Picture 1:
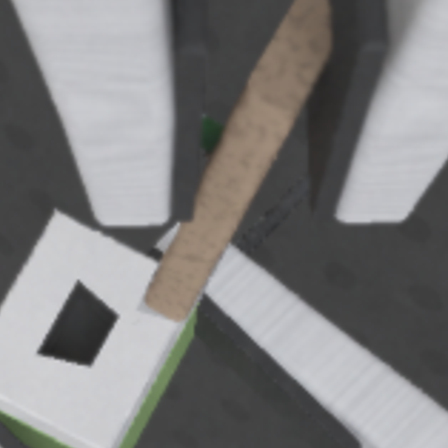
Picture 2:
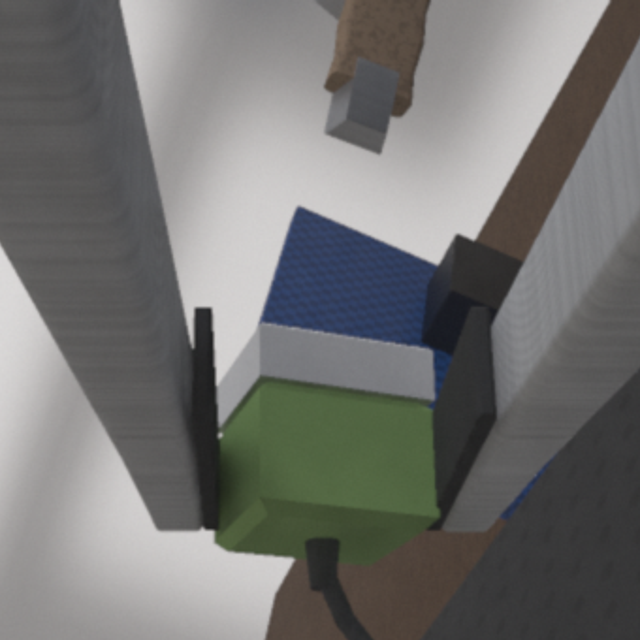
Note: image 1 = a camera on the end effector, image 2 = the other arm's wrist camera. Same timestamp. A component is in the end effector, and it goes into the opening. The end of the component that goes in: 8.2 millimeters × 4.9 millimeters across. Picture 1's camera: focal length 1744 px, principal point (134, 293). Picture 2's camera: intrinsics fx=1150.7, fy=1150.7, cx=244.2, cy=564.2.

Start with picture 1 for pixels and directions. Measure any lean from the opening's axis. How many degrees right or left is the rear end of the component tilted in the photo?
10.1° right.

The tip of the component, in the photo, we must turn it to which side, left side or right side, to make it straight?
right

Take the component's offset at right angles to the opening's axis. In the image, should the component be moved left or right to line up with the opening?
Left

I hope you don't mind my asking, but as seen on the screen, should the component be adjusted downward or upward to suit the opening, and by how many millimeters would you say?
Upward, 3.8 mm

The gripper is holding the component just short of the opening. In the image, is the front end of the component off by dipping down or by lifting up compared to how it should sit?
down

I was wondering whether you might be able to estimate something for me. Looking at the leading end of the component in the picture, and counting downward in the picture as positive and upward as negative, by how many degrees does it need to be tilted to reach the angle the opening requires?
-6.0°
